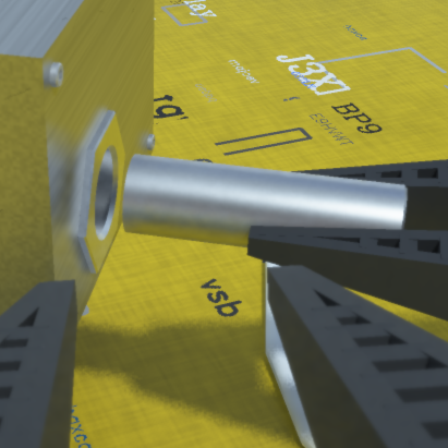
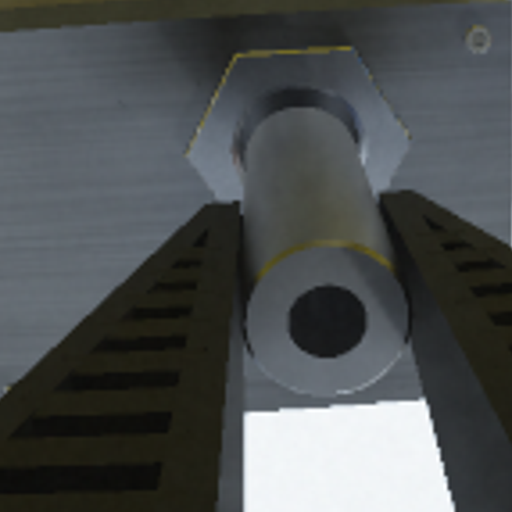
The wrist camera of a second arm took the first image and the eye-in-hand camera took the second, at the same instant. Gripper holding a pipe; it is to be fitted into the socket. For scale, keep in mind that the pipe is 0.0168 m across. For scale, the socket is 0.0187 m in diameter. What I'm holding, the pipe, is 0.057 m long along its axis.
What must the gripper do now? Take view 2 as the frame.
It's lined up and straight, so guide it straight in.
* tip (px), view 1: (131, 193)
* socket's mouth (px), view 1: (106, 192)
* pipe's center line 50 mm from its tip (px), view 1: (369, 222)
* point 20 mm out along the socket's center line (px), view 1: (199, 203)
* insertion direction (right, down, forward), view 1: [-0.98, -0.12, 0.15]
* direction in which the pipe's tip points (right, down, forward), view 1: [-0.98, -0.12, 0.15]
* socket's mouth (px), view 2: (299, 148)
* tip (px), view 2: (301, 162)
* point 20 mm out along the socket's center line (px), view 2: (305, 188)
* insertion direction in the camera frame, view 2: [-0.06, -0.26, 0.96]
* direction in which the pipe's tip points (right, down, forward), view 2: [-0.06, -0.26, 0.96]
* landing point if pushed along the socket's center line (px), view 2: (299, 152)
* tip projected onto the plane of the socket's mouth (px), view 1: (106, 190)

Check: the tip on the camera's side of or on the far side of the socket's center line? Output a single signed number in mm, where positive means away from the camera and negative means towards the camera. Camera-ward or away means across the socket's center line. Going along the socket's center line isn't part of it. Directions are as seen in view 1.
-0.4
